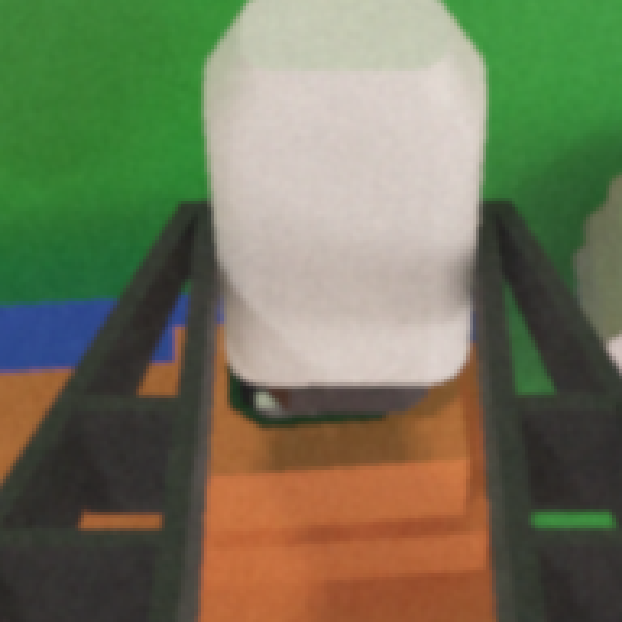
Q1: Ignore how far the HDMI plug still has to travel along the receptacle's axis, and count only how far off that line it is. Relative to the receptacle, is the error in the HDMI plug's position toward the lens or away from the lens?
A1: Toward the lens

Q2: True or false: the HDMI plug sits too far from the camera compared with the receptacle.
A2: False

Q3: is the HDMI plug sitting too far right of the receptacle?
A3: yes

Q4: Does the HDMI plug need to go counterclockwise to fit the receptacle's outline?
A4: Yes

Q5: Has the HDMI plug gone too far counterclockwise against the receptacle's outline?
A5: No

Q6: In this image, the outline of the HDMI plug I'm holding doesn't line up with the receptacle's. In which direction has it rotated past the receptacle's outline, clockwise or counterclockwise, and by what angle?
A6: Clockwise, 4°.
